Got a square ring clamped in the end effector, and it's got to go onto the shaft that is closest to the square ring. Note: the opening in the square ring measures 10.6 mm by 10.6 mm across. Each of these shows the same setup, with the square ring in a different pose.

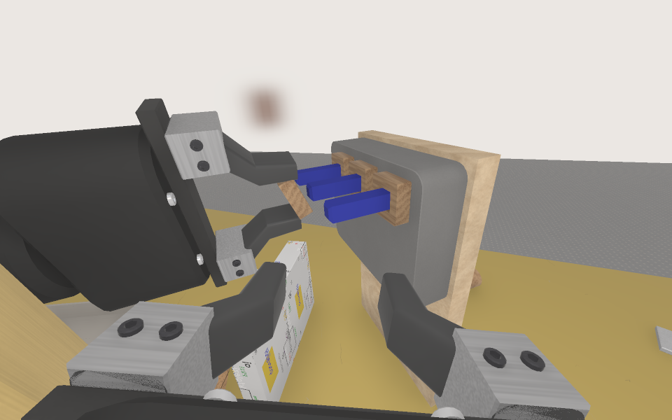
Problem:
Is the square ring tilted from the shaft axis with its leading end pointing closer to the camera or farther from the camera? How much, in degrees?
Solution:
9° closer
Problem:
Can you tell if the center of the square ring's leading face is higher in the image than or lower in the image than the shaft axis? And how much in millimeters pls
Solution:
2 mm higher
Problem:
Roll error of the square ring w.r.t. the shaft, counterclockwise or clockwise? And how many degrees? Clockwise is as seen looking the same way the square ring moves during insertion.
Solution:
7° counterclockwise
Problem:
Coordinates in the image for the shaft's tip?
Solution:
[308, 192]
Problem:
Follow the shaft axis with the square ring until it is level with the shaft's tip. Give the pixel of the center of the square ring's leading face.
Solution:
[307, 189]
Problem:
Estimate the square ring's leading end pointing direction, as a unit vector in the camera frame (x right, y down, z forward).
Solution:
[0.84, -0.54, 0.12]

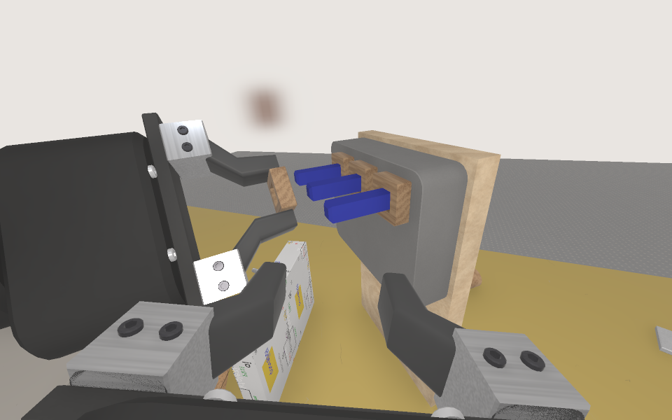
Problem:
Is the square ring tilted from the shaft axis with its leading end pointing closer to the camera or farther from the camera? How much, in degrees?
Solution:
3° farther
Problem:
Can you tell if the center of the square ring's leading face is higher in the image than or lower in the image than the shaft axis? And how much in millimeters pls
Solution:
2 mm higher
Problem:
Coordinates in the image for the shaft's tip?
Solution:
[308, 192]
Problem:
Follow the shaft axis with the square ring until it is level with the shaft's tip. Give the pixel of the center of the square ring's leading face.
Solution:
[307, 187]
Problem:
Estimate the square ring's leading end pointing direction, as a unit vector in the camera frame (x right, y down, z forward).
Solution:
[0.89, -0.25, 0.37]

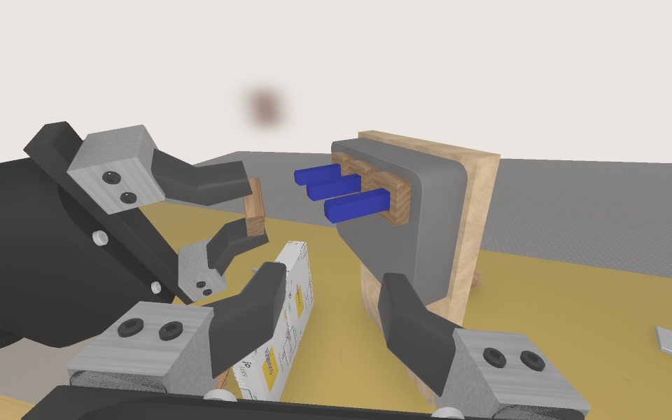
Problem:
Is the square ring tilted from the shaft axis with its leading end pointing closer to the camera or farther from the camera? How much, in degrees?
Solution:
2° farther
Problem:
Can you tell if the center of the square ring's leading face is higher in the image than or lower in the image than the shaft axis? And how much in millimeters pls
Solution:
3 mm lower
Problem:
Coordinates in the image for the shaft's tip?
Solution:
[308, 192]
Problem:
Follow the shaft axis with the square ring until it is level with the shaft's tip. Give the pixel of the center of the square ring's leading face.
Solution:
[311, 196]
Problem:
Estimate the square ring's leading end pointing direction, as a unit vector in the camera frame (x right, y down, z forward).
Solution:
[0.92, -0.10, 0.37]

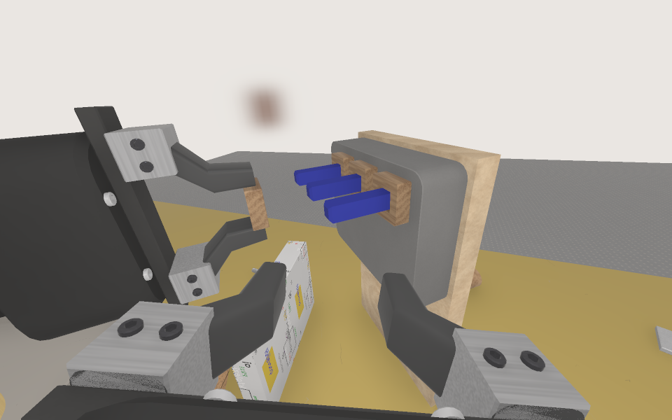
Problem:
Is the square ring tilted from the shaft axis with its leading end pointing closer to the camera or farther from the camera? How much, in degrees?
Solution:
0°
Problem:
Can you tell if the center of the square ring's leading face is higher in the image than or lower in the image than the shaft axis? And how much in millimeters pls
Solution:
0 mm
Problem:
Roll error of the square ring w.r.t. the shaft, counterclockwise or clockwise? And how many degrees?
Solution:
0°
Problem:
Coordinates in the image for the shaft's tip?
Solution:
[308, 192]
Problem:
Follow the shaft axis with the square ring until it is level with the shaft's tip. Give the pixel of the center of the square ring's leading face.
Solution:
[308, 192]
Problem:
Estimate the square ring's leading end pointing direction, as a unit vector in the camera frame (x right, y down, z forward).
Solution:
[0.92, -0.22, 0.32]

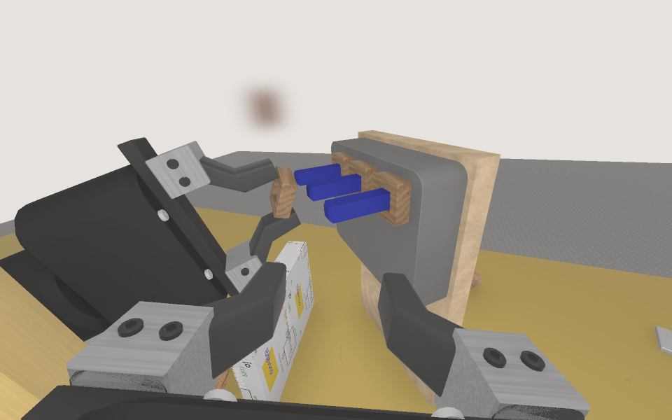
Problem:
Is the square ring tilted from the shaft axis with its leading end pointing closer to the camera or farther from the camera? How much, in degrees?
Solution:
7° farther
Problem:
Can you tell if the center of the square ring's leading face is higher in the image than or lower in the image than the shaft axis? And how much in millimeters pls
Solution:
2 mm higher
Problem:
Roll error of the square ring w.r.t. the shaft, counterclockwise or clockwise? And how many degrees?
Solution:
12° clockwise
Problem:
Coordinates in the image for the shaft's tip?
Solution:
[308, 192]
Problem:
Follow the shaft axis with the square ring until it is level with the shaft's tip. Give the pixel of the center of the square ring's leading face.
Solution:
[305, 189]
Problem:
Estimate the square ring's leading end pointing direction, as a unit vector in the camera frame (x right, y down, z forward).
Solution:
[0.89, 0.08, 0.45]

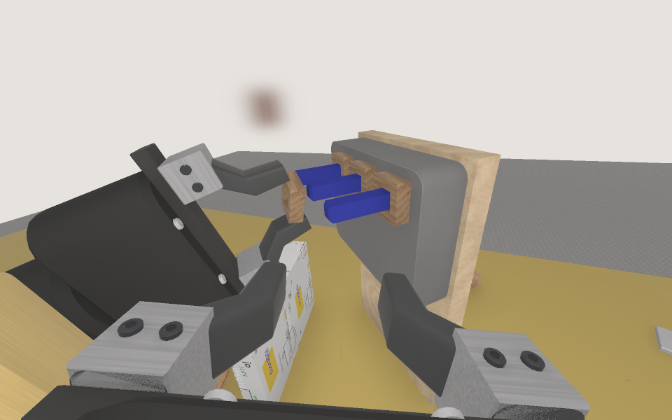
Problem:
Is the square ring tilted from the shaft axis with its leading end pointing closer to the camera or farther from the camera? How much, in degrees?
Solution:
3° farther
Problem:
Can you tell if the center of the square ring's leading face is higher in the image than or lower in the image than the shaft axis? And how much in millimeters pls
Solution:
1 mm lower
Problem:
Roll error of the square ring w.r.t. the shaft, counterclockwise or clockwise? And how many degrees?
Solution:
13° clockwise
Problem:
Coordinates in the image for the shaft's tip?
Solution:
[308, 192]
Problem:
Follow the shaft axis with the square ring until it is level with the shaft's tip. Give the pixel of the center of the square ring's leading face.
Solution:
[306, 194]
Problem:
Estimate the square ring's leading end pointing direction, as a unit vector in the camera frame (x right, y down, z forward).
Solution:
[0.92, -0.10, 0.37]

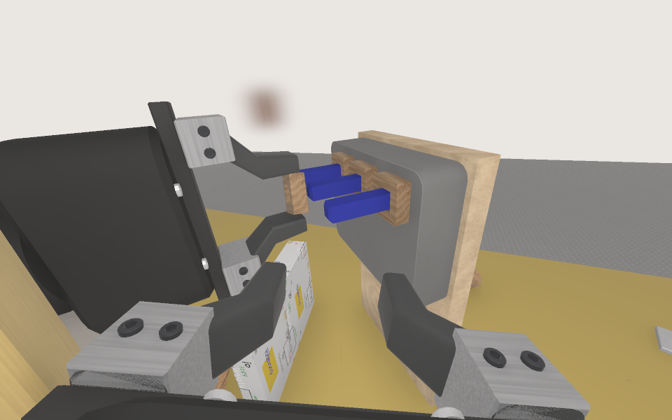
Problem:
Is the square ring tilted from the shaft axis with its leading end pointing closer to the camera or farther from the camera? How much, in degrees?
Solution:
2° farther
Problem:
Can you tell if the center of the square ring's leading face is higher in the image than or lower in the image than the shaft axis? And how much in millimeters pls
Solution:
0 mm
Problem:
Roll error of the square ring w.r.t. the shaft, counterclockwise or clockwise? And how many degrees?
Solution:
19° counterclockwise
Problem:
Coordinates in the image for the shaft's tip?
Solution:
[308, 192]
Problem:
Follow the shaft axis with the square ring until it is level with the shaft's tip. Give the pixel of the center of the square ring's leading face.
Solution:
[307, 191]
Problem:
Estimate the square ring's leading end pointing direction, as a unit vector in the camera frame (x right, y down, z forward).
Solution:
[0.92, -0.14, 0.36]

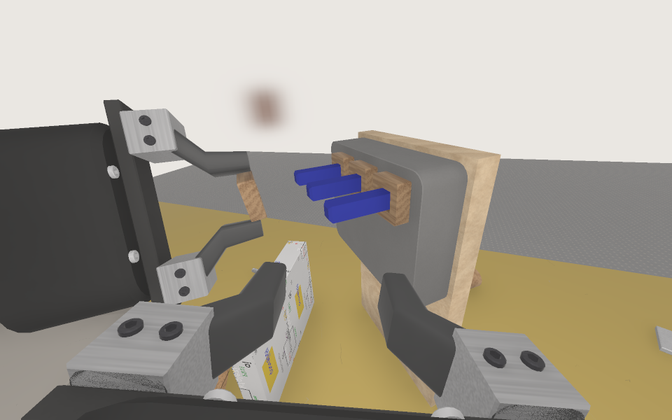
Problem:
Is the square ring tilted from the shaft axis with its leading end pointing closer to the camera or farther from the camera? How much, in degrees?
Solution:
4° closer
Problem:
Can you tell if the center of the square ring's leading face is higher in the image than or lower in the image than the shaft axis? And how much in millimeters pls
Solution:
4 mm higher
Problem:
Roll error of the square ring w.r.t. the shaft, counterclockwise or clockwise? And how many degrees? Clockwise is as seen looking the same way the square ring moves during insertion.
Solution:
2° counterclockwise
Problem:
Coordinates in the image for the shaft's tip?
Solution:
[308, 192]
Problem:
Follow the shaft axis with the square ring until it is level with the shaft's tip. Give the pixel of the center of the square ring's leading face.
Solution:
[305, 184]
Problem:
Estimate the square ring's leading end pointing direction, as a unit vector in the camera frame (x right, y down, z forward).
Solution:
[0.91, -0.32, 0.25]
